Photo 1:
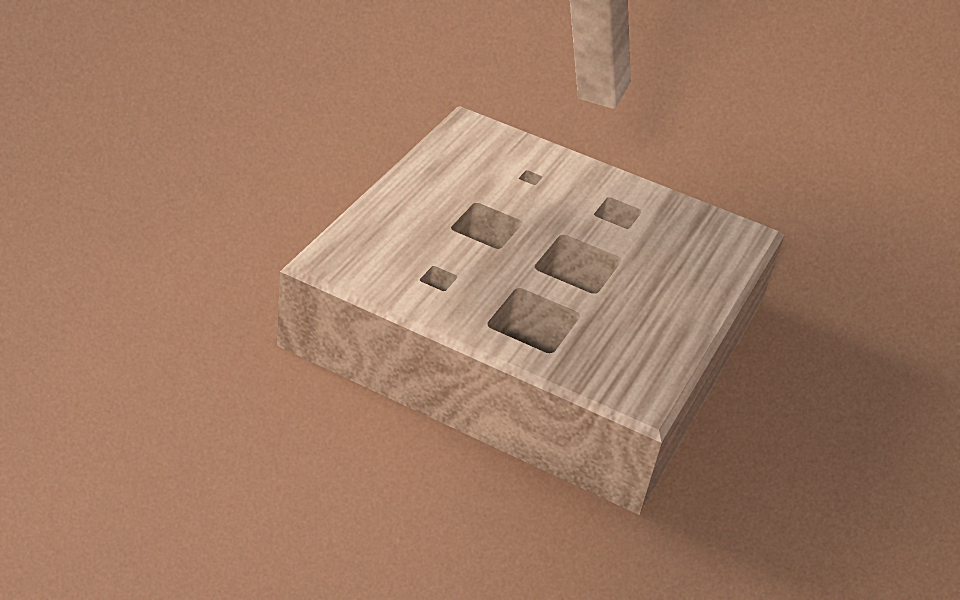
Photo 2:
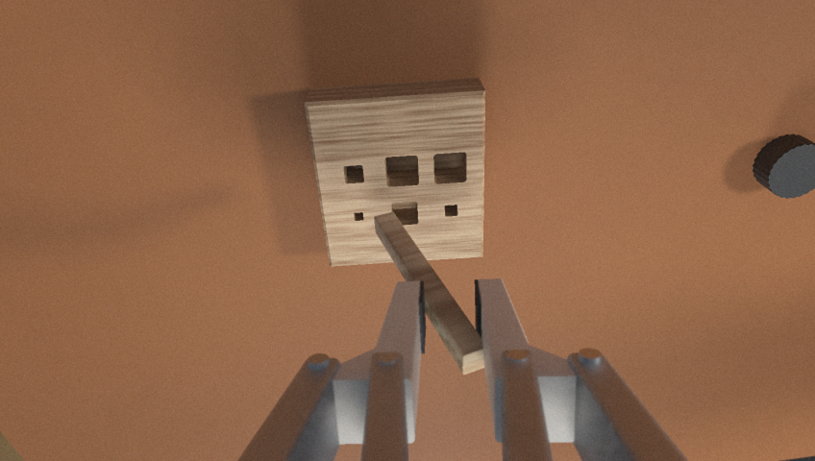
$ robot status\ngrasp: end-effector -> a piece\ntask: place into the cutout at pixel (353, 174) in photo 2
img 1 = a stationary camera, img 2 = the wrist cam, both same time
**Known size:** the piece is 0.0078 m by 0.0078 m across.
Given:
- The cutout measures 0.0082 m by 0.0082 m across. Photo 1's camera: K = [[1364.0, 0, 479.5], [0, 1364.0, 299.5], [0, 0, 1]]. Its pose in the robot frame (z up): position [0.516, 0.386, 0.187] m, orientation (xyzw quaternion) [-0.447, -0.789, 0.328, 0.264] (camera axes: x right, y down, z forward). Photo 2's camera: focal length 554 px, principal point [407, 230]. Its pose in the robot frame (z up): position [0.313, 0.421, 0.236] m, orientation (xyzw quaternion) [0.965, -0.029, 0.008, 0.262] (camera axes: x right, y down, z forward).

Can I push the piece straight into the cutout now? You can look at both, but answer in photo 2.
Not yet. Tilt the piece's tail end 20 degrees left and 2 degrees to the near side, pivoting on its leading end. Move the piece 13.4 mm left and 2.6 mm to the near side. Then guide it straight in.
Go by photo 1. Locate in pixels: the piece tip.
[604, 89]
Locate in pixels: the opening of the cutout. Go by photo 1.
[618, 212]
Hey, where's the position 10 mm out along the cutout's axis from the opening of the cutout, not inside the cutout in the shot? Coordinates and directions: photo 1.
[627, 173]
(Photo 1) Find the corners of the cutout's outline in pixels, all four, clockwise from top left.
[608, 196], [643, 210], [628, 229], [592, 215]
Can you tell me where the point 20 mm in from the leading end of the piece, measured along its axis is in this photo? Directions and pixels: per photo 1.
[599, 10]
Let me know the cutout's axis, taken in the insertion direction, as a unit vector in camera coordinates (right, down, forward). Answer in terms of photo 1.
[-0.12, 0.75, 0.65]
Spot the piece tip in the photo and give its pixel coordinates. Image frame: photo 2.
[384, 222]
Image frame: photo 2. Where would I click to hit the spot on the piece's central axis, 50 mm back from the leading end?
[440, 307]
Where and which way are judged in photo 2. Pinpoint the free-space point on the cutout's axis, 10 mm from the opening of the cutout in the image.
[352, 184]
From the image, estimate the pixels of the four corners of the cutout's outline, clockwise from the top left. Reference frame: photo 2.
[343, 166], [362, 165], [364, 182], [345, 183]
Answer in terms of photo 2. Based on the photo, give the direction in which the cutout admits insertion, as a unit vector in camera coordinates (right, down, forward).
[-0.03, -0.51, 0.86]
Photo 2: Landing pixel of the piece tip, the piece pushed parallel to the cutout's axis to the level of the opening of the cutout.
[385, 182]
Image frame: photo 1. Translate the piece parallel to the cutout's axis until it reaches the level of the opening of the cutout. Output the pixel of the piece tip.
[572, 235]
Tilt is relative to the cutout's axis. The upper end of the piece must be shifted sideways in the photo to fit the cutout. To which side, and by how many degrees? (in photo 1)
Right, 10°
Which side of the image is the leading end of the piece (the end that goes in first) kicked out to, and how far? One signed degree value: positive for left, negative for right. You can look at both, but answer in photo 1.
-10°
